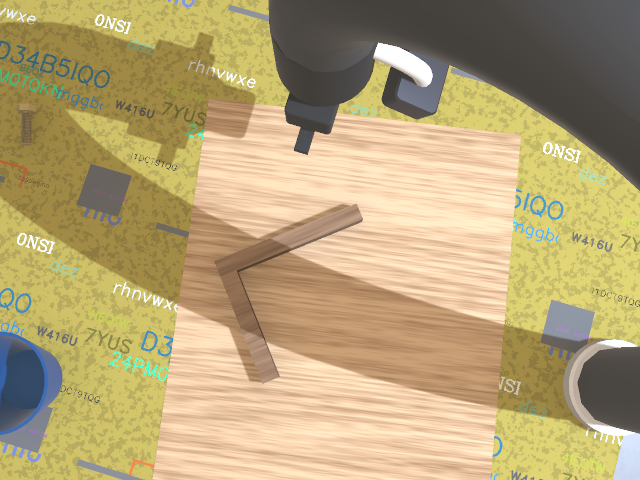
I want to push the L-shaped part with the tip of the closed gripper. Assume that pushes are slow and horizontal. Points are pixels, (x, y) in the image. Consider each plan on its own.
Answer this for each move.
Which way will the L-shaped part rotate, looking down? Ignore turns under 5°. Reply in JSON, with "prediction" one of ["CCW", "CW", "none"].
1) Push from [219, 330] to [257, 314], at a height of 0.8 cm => {"prediction": "CCW"}
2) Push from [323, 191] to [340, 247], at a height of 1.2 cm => {"prediction": "CW"}
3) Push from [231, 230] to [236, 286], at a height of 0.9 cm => {"prediction": "CCW"}
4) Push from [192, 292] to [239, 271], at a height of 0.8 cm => {"prediction": "CW"}
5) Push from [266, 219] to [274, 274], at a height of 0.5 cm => {"prediction": "none"}
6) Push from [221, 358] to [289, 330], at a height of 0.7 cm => {"prediction": "CCW"}
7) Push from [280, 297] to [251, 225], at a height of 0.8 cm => {"prediction": "none"}
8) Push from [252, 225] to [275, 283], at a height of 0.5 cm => {"prediction": "none"}
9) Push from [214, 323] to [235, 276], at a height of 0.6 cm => {"prediction": "CW"}
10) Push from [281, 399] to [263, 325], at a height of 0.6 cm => {"prediction": "CW"}
